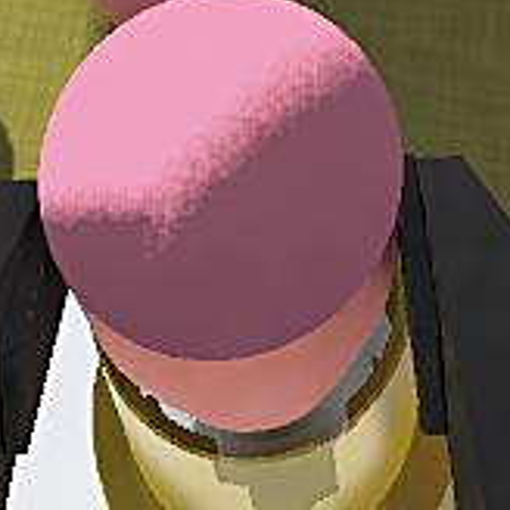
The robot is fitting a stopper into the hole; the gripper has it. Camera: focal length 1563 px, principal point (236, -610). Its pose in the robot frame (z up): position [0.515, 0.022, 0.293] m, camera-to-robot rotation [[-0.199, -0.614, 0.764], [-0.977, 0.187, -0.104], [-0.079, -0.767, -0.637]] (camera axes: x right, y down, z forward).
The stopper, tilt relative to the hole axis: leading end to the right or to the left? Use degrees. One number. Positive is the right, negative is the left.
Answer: 0.3
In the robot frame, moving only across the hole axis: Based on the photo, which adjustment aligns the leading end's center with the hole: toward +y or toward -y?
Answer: -y
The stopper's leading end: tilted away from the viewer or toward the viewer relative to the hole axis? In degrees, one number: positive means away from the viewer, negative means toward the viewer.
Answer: -1.2
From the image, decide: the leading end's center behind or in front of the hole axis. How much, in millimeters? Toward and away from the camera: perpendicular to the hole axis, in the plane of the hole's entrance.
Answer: In front, 4.0 mm
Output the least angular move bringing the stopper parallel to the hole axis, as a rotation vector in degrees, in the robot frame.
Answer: [0, -1, 0]
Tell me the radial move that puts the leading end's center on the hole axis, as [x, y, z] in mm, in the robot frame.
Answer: [4.0, -0.8, 0.0]
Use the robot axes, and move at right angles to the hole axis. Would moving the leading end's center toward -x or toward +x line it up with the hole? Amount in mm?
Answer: +x, 4.0 mm
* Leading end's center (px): (248, 301)
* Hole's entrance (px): (250, 270)
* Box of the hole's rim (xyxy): [103, 123, 398, 441]
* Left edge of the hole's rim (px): (104, 305)
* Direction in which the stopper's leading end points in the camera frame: [0.09, 0.78, 0.62]
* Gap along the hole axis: 3.3 mm
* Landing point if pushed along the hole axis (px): (250, 314)
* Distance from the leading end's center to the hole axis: 4.1 mm
